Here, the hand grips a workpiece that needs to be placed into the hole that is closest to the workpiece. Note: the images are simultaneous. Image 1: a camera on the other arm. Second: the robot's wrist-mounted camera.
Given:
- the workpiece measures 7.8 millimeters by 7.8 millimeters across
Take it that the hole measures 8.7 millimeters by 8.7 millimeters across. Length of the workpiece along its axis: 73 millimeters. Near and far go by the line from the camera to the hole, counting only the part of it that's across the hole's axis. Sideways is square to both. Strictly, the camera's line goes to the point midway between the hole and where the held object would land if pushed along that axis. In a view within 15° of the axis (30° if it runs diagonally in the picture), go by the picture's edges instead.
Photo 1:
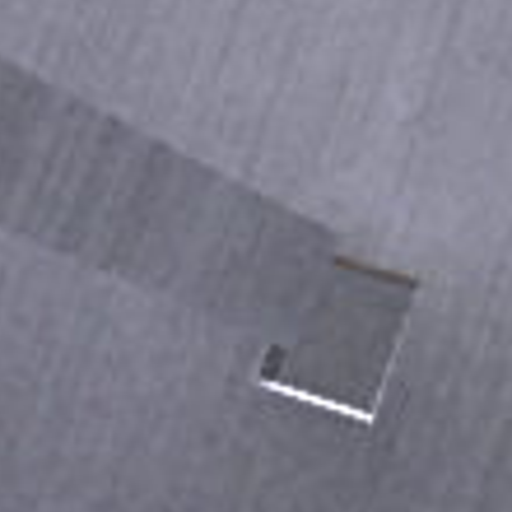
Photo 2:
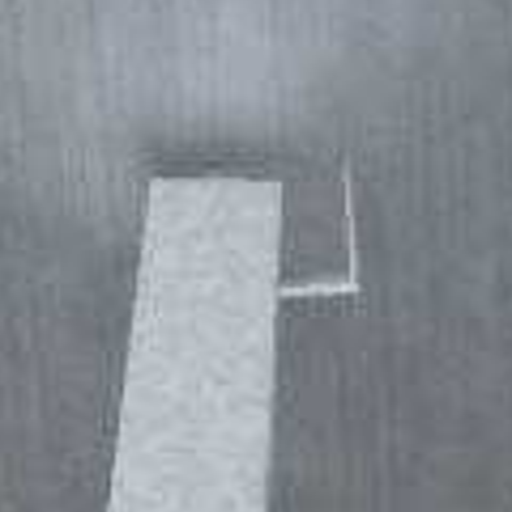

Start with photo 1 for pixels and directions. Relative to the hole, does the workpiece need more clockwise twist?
No.
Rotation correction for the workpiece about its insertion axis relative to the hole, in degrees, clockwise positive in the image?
-4
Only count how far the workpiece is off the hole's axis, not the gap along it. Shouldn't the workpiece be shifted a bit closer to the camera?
Yes
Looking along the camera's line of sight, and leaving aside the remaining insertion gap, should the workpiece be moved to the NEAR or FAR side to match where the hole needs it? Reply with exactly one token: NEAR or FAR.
NEAR
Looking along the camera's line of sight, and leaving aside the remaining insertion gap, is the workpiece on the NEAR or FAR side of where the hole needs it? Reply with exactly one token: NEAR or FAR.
FAR
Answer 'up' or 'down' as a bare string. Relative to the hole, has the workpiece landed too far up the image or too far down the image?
up
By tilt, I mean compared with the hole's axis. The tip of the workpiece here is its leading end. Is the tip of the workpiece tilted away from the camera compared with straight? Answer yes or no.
no
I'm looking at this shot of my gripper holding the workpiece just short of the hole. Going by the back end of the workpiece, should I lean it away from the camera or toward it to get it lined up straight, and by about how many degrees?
Toward the camera, 2°
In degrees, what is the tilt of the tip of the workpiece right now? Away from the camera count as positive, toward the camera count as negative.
-2°
